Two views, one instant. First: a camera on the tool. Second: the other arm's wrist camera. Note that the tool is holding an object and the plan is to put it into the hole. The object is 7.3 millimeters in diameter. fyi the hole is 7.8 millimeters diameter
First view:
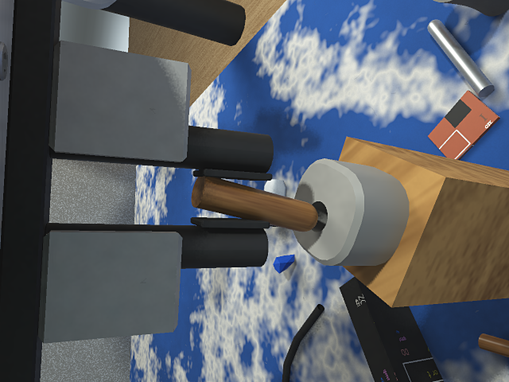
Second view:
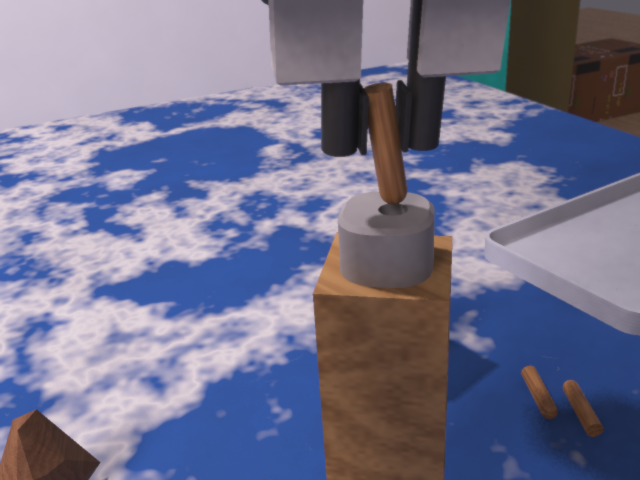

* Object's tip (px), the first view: [314, 219]
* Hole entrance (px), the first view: [317, 216]
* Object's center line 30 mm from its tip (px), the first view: [202, 191]
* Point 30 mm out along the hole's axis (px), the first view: [206, 208]
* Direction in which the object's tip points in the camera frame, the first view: [0.85, 0.23, 0.46]
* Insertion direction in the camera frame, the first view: [0.86, 0.09, 0.50]
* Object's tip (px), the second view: [395, 202]
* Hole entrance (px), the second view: [393, 209]
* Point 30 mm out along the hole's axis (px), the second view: [391, 95]
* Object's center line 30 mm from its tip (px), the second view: [377, 91]
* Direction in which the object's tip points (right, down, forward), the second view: [0.19, 0.85, 0.49]
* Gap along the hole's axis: 1.5 mm
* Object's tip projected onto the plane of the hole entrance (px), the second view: [395, 207]
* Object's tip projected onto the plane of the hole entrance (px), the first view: [319, 220]
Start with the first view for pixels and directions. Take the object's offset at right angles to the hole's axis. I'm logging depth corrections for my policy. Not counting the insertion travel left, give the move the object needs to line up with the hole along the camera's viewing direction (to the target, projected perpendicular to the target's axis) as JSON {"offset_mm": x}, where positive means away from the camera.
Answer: {"offset_mm": 0.7}
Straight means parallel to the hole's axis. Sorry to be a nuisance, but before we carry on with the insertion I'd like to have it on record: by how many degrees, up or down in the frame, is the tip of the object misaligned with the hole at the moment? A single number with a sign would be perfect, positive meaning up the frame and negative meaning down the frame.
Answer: -8°
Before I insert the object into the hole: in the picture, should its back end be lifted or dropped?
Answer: Dropped
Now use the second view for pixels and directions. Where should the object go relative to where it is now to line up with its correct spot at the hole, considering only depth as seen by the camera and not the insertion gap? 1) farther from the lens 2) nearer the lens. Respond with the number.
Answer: 2
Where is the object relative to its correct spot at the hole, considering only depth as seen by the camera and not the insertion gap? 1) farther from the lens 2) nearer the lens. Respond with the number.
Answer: 1
